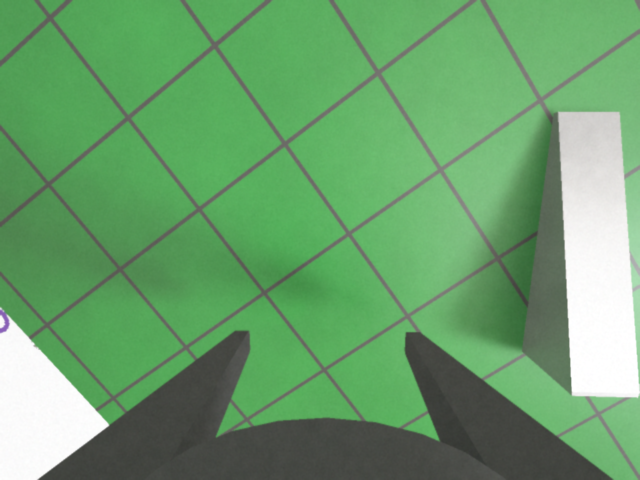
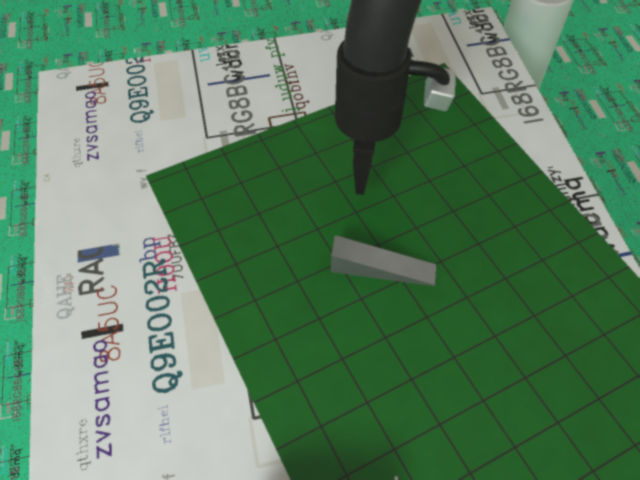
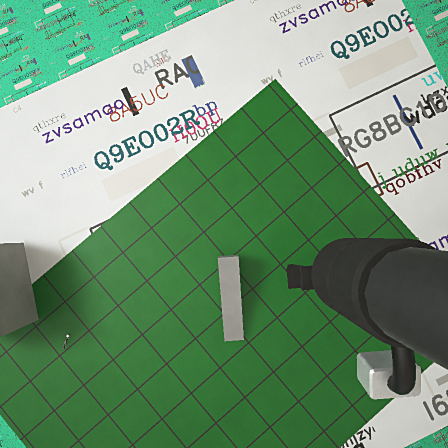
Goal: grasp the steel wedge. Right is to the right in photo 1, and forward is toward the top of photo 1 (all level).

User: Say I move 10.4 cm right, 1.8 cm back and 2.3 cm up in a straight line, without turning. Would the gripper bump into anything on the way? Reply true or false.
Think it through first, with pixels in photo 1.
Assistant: Path of the gripper's tip: [327, 340] to [620, 423]
Height above the table: 3.1 cm to 5.4 cm
Nothing is in the way.
Answer: false
